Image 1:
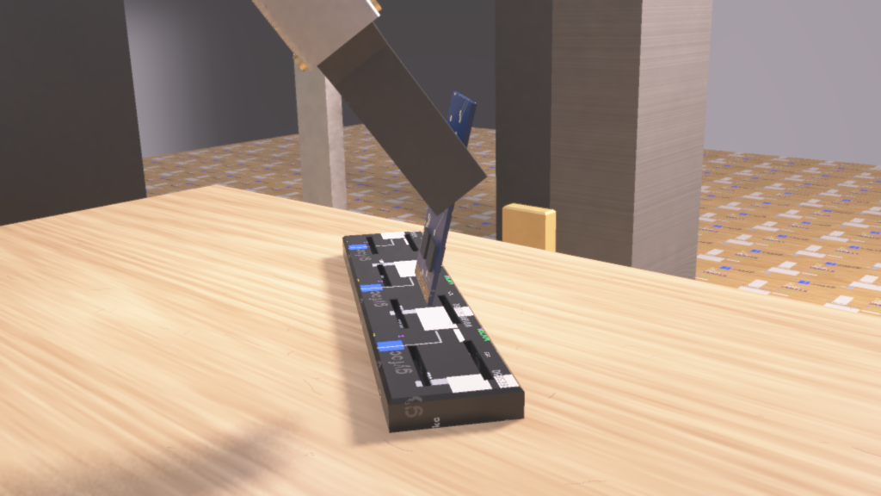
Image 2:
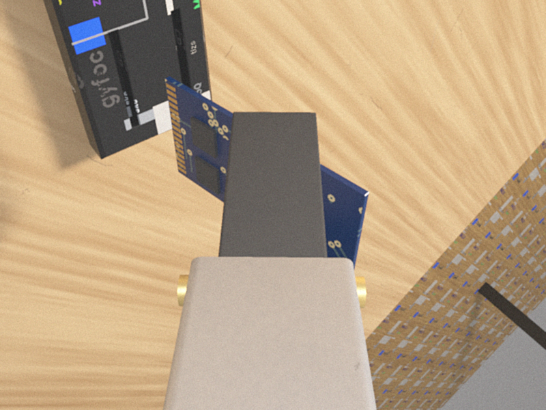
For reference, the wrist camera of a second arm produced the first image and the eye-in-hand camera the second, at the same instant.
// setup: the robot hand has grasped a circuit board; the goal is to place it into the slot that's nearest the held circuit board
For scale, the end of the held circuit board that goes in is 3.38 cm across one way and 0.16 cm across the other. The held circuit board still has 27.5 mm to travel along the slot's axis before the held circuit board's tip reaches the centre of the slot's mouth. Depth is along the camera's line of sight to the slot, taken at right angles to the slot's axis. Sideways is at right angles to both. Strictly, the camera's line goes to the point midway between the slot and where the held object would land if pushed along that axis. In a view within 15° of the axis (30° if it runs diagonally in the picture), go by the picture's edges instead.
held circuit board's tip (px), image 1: (422, 288)
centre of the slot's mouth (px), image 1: (419, 364)
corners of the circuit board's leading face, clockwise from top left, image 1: (414, 272), (418, 273), (432, 306), (427, 305)
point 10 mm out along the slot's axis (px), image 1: (418, 337)
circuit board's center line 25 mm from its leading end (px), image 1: (438, 217)
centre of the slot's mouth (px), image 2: (125, 82)
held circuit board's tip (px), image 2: (173, 127)
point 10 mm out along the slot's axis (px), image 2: (139, 98)
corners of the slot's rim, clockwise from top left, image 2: (108, 33), (117, 30), (140, 125), (132, 128)
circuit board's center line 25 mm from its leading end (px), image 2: (236, 166)
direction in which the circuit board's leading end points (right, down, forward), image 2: [-0.75, -0.49, 0.45]
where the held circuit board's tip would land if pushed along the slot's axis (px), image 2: (131, 82)
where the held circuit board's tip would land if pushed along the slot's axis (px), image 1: (424, 364)
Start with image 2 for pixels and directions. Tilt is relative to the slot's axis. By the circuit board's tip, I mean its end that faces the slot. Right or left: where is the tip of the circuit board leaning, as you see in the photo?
left
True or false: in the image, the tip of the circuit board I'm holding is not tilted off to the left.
False
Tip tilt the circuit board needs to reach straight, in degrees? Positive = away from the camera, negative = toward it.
+7°
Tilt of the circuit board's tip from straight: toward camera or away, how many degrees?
Toward, 7°
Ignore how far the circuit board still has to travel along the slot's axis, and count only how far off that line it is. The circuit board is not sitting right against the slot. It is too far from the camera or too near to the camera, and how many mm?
Too far from the camera, by 1.4 mm.
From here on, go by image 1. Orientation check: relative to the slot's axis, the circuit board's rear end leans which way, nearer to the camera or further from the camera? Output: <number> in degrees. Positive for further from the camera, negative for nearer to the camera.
+1
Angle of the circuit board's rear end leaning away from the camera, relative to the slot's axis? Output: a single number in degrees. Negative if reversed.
+1
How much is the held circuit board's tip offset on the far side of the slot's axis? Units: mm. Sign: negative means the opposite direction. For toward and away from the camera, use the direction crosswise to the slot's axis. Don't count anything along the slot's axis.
-0.4
